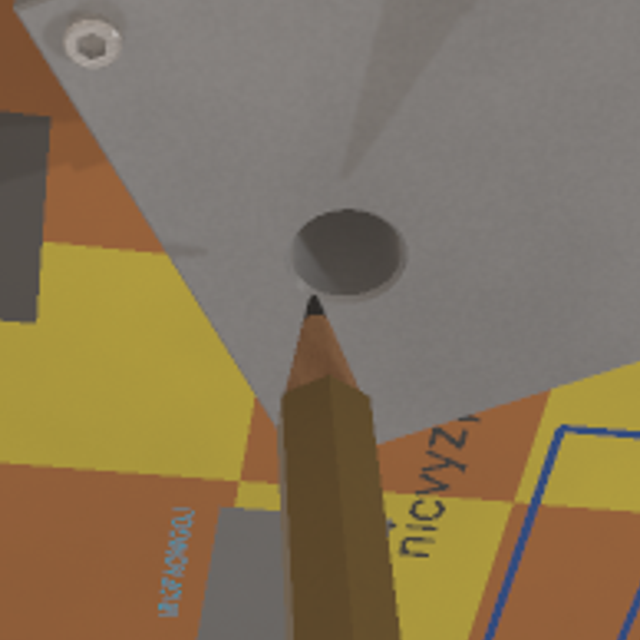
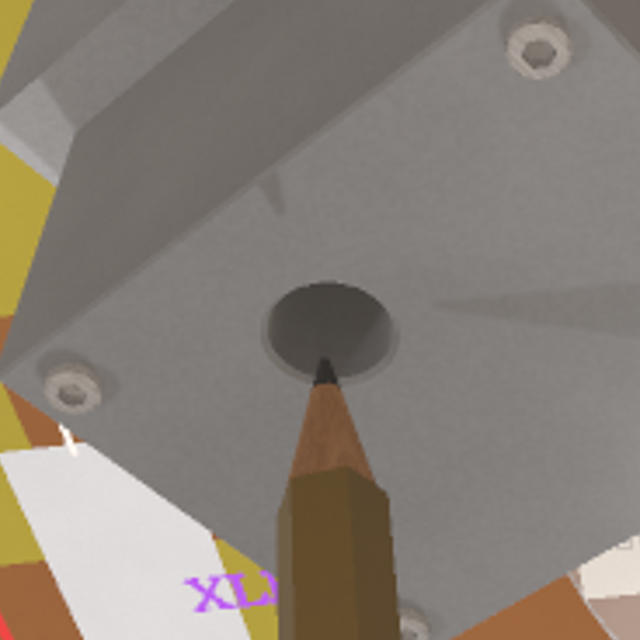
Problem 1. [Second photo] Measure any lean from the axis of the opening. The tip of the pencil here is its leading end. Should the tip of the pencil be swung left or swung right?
It should be swung right.
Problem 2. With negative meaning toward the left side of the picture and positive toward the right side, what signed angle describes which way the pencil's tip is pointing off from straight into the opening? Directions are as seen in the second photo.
-5.5°
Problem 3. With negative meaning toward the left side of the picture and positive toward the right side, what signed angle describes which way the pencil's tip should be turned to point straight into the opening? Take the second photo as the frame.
+5.5°
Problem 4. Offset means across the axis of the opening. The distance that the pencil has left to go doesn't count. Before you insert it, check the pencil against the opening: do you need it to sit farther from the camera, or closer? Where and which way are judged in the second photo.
Farther
